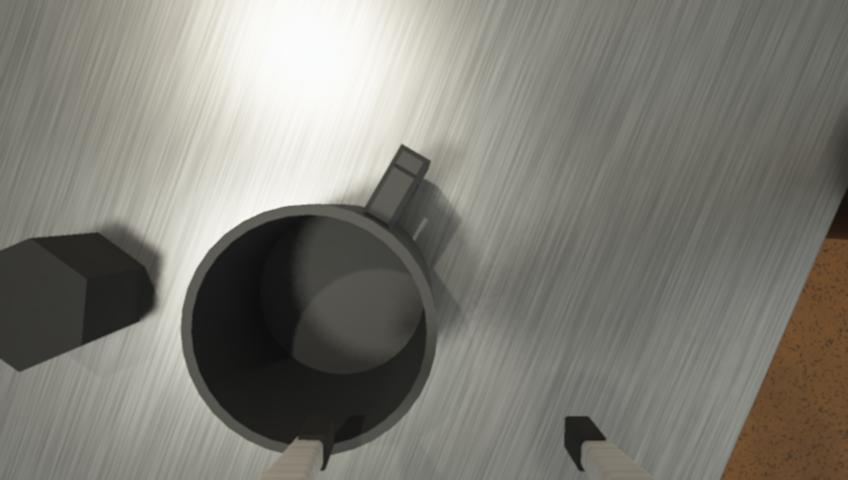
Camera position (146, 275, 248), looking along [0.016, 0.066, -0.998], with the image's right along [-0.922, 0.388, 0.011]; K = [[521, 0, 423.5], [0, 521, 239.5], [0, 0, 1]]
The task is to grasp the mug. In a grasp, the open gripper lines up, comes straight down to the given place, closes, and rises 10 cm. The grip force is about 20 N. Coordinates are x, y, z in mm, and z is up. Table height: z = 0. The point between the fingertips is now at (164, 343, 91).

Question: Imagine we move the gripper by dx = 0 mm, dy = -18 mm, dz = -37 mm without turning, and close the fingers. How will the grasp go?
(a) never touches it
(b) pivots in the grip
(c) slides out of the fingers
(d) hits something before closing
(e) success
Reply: e
